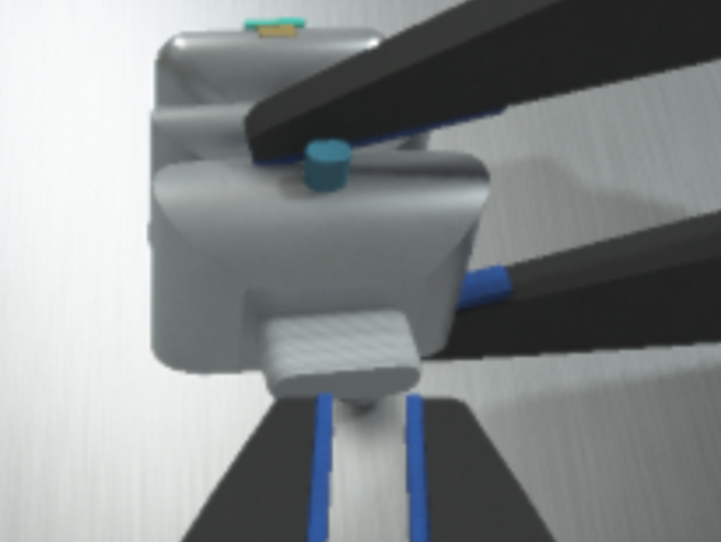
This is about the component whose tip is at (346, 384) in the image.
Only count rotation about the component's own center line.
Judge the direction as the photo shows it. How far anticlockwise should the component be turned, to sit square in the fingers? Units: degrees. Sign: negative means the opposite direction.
+14
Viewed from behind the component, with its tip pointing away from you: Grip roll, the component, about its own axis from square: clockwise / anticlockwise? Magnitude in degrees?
14° anticlockwise
